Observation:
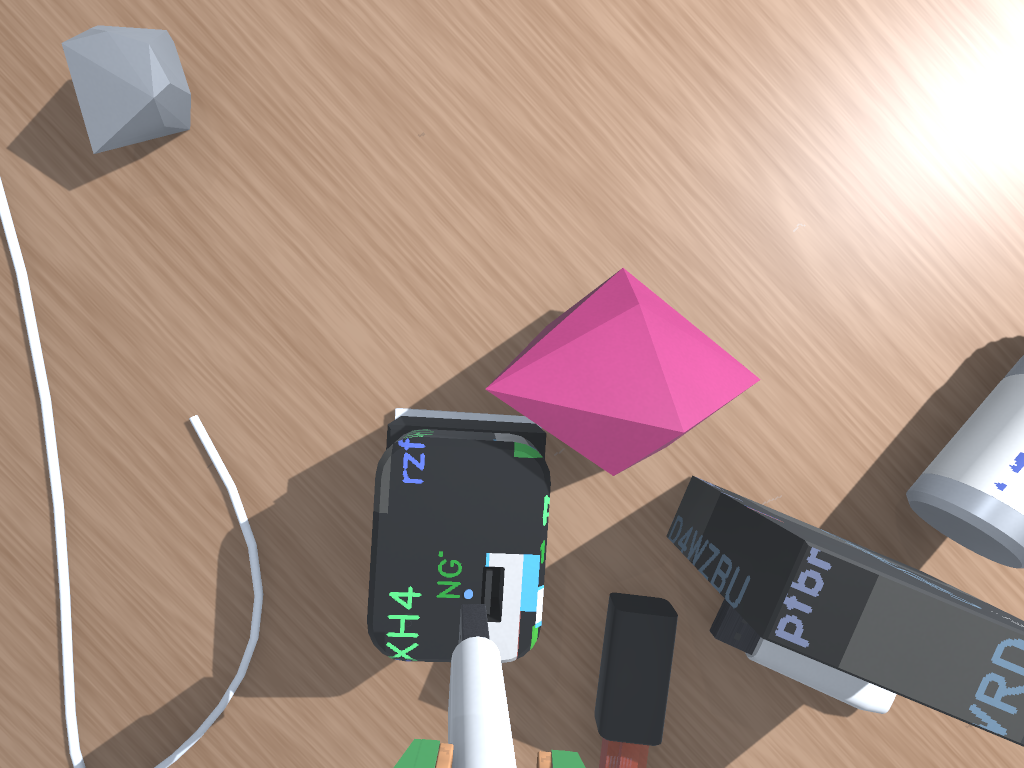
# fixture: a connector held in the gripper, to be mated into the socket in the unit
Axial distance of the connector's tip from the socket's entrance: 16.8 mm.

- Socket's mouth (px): [492, 594]
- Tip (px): [471, 634]
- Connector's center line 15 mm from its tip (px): [474, 693]
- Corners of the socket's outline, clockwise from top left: [483, 566], [504, 567], [501, 622], [479, 621]
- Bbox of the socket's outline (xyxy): [479, 566, 504, 622]
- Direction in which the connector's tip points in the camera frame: [-0.12, -0.11, 0.99]
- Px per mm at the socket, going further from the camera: 4.5
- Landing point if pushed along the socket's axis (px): [472, 592]
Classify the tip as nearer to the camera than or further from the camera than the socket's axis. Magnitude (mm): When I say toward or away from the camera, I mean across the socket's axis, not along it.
0.6 mm nearer
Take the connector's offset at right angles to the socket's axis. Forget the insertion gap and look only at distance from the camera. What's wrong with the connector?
Too close to the camera.
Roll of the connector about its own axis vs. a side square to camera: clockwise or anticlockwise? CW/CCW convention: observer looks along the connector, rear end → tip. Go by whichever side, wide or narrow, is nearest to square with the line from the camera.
Clockwise
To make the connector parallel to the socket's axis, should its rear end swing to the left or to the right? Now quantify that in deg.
3° left
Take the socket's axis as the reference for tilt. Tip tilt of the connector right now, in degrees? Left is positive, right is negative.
+3°
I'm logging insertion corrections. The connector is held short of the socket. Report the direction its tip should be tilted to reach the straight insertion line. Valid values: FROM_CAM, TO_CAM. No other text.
FROM_CAM
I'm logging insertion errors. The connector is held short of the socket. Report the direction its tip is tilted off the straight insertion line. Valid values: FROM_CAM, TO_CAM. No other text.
TO_CAM
